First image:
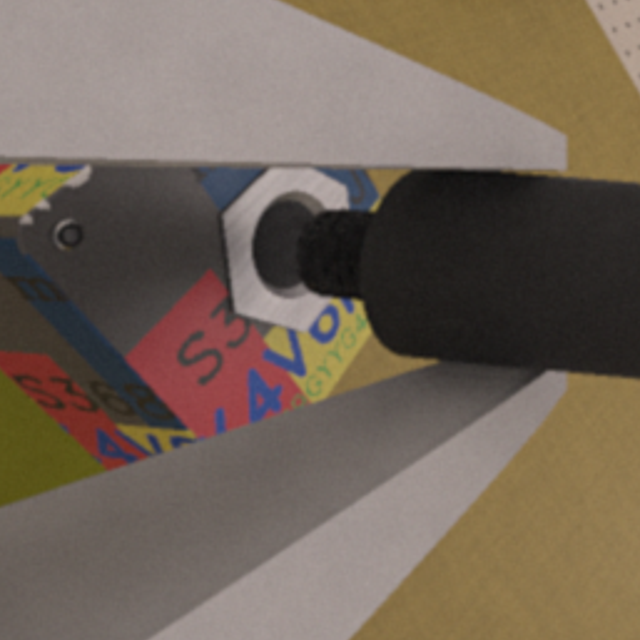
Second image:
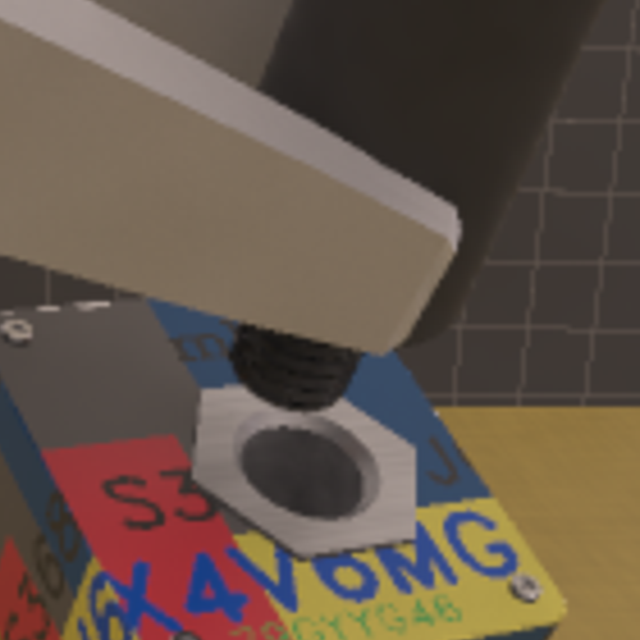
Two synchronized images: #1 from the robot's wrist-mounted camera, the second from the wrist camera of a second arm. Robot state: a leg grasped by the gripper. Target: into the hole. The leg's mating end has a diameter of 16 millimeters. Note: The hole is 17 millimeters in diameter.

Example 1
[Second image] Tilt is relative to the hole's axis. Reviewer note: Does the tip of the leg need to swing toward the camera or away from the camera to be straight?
The tip needs to swing 3° toward the camera.

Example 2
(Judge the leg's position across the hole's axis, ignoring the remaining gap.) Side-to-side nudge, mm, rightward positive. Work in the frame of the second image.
7.1 mm

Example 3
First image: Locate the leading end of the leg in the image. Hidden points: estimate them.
(327, 252)

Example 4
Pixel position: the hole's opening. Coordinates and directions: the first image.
(295, 244)

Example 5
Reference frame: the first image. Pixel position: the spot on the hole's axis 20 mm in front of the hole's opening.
(385, 246)

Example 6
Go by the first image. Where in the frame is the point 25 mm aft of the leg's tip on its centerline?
(450, 262)

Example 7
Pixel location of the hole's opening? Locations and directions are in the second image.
(306, 462)

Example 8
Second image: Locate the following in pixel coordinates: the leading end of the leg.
(287, 370)

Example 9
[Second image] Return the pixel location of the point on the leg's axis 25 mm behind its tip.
(351, 221)

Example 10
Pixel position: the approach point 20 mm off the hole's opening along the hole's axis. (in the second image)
(358, 350)

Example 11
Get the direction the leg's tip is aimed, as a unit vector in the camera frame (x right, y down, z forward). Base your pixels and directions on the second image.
[-0.24, 0.65, 0.72]

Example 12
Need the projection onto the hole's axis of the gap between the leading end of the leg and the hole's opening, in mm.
13.5

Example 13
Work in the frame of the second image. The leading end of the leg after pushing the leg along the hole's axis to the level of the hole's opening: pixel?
(254, 445)

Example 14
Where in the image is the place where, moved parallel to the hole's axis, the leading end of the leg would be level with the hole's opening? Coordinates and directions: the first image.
(264, 250)

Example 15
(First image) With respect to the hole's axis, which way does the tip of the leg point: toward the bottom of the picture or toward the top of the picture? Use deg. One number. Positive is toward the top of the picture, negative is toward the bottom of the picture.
3

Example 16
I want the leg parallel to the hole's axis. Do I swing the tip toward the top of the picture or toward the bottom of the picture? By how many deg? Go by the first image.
3 deg down
